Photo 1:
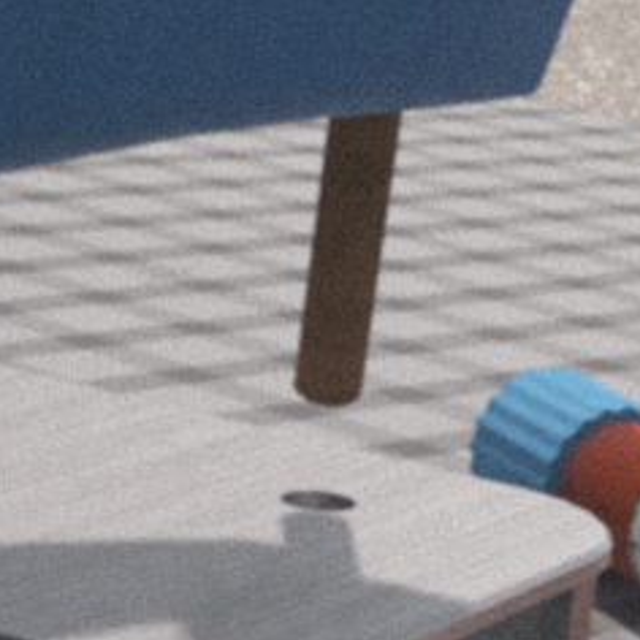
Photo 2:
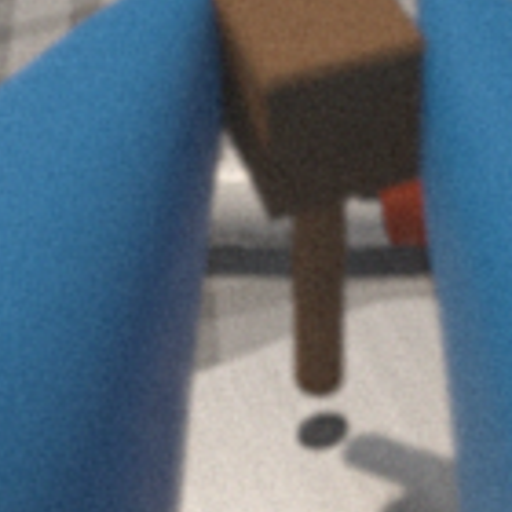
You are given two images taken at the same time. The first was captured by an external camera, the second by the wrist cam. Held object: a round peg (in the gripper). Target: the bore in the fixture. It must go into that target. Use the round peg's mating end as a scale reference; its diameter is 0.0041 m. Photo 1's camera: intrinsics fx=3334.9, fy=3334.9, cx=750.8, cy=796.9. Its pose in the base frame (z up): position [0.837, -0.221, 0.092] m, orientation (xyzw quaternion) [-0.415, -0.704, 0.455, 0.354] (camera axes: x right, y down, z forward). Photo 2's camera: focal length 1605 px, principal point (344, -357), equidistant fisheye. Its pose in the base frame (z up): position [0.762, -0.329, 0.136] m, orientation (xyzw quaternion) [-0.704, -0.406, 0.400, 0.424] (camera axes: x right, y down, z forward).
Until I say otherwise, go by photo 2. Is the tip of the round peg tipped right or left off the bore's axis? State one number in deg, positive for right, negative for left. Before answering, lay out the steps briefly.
Tip at (319, 381)
30 mm back along its center line: (318, 109)
If it were straight, that would be at (220, 85)
The difference has a component of 83.4 px right
At about 14.66 px/mm, that's 83.4 / 14.66 = 5.7 mm
Its top leans asin(5.7 / 30) = 11° that way, so its tip points left
Answer: -11
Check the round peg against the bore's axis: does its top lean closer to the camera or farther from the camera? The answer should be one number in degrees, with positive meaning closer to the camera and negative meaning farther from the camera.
+10
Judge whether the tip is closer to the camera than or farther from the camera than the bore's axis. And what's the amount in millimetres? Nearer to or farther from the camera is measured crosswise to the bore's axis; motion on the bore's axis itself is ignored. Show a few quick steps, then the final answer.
Photo 2: tip at (319, 381), bore at (322, 430)
Photo 1: tip at (326, 394), bore at (318, 500)
Let g be the gap along the axis, d the offset away from photo 2's camera, and s the offset to the right in photo 2
s ≈ 1.0 mm
In photo 2 it looks 3.9 mm out along the axis: 0.7 g + 0.71 d = 3.9
In photo 1 it looks 6.3 mm out along the axis: 0.96 g + 0.21 d - 0.16 s = 6.3
Solving: g = 7.0 mm, d = -1.5 mm
Answer: closer, 1.5 mm
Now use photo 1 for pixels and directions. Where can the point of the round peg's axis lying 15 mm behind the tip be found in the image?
(359, 161)
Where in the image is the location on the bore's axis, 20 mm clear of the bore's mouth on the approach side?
(344, 169)
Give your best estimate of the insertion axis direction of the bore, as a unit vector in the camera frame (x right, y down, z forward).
[-0.12, 0.93, 0.34]
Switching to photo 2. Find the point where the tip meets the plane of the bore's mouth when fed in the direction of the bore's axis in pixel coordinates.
(338, 438)
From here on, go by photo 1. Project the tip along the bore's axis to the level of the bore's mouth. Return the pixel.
(317, 508)
